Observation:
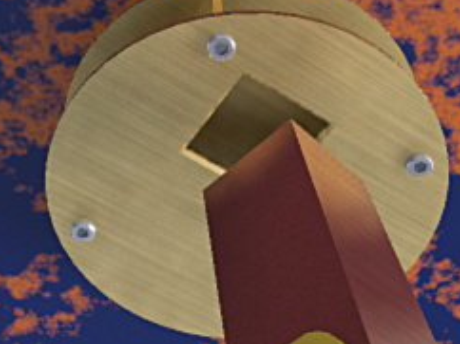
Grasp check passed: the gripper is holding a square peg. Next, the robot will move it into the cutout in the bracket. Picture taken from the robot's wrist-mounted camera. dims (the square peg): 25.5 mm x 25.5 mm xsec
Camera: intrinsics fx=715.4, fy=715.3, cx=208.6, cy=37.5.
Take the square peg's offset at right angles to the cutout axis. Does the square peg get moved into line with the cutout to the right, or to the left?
left

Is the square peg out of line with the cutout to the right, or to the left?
right

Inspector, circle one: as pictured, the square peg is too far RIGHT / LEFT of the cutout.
Right

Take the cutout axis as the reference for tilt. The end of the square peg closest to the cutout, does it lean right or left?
It leans left.

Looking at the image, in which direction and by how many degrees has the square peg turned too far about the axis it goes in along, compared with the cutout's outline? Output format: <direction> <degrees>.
clockwise 13

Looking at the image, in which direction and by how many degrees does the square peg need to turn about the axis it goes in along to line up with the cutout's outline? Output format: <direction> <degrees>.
counterclockwise 13

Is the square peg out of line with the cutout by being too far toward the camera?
Yes

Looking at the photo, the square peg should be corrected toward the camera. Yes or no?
No

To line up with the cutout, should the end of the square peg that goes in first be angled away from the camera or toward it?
away
